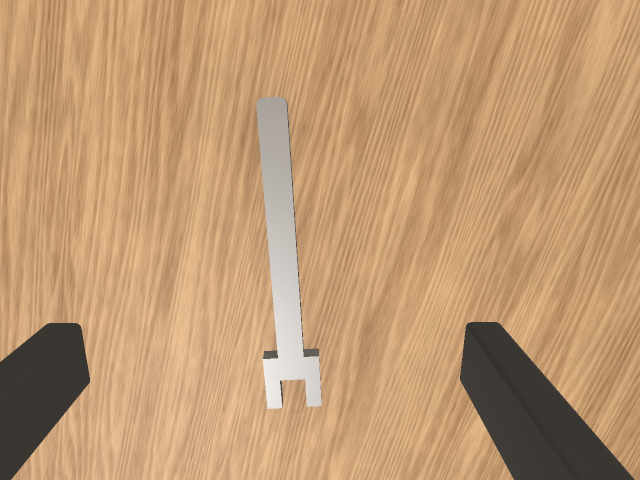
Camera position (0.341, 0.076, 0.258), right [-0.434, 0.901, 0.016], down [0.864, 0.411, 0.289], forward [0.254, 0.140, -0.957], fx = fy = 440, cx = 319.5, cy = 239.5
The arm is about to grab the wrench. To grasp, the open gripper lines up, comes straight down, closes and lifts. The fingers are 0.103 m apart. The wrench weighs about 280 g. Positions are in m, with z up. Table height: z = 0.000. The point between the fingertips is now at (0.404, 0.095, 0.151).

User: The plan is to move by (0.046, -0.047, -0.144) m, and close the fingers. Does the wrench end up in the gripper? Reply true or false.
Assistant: false

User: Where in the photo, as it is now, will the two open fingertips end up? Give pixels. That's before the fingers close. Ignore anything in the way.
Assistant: (105, 256) and (277, 256)

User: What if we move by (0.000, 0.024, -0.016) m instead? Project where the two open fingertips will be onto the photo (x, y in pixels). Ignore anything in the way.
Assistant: (186, 353) and (508, 352)
